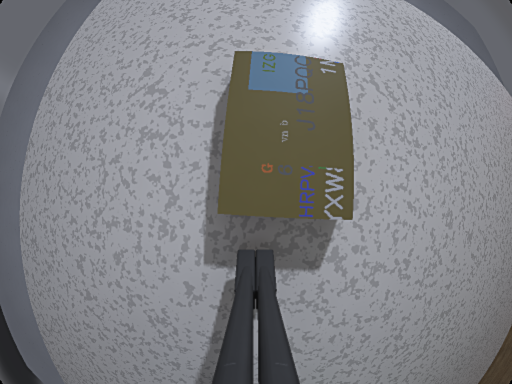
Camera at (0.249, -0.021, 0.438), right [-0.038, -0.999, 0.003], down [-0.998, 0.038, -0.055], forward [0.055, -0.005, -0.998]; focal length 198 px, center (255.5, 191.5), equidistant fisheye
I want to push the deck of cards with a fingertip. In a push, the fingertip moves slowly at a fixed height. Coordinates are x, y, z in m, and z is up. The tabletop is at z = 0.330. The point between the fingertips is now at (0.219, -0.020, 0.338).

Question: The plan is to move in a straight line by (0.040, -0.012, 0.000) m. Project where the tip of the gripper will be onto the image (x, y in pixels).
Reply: (276, 182)

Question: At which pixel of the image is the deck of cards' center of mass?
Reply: (289, 129)

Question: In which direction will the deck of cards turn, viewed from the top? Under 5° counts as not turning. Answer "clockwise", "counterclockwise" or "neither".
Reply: neither
